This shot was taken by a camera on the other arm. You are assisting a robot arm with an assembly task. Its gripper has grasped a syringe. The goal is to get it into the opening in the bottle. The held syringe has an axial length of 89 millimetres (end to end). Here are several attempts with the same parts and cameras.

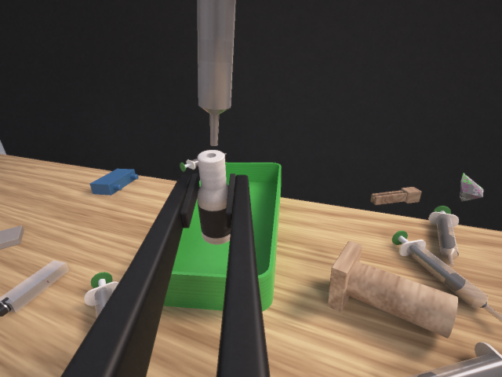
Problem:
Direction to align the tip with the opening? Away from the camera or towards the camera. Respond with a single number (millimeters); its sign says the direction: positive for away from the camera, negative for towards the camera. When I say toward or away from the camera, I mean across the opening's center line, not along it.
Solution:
-0.7
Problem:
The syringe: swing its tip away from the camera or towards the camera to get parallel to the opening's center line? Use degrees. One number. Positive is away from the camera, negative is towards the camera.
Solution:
2.8
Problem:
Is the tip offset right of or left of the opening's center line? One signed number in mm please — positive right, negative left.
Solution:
1.6
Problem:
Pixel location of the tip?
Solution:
[213, 144]
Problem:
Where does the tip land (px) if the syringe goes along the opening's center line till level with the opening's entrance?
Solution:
[214, 154]

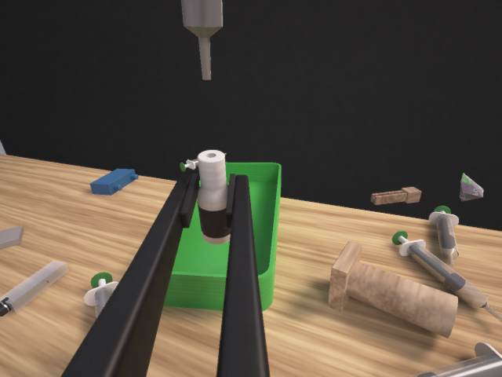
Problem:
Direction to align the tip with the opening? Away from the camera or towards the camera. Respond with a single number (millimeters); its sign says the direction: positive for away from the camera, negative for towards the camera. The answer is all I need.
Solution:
2.2
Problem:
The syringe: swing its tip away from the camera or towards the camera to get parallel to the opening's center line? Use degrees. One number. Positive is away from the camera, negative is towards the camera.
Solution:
0.3
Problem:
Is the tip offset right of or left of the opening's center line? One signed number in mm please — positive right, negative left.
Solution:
1.0
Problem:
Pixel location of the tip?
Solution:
[206, 79]
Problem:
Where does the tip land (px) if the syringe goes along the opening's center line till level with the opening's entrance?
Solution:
[213, 157]

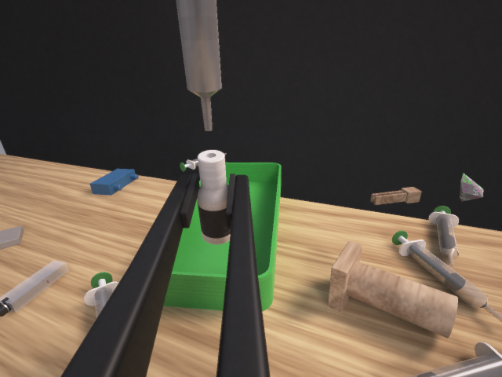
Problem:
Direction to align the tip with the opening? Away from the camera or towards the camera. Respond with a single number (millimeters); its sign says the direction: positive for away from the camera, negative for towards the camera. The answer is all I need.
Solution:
0.0
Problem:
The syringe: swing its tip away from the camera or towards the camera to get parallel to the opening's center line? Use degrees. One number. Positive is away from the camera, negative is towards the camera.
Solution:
0.0
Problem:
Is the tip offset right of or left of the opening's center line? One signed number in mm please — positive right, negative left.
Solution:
0.0
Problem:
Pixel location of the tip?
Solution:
[208, 129]
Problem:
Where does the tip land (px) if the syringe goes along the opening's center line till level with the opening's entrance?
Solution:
[211, 155]

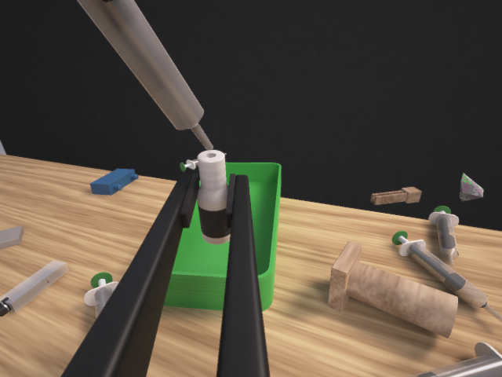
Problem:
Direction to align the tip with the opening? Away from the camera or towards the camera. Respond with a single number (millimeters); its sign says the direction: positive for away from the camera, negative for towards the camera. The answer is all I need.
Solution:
0.0
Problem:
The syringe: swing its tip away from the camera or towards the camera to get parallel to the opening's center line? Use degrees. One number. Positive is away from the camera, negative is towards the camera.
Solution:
-12.8
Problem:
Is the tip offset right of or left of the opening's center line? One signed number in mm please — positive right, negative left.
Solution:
0.0
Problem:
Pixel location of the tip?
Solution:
[210, 148]
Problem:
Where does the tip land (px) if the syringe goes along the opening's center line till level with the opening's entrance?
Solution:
[210, 155]

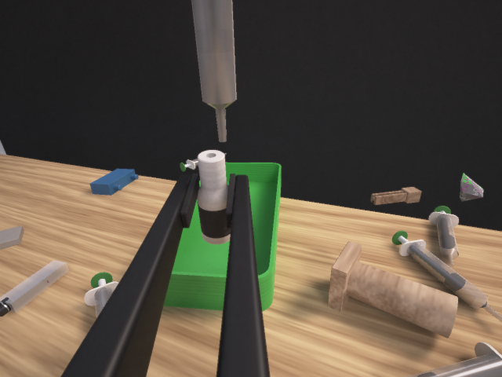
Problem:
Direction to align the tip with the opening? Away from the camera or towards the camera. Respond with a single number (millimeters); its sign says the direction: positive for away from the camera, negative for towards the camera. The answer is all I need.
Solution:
3.5
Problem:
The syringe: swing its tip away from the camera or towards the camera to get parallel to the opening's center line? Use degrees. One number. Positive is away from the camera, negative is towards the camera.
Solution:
1.1
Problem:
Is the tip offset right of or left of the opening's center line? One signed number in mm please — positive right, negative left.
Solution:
5.0
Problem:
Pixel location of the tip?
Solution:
[222, 140]
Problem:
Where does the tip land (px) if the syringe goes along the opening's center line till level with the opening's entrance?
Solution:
[223, 158]
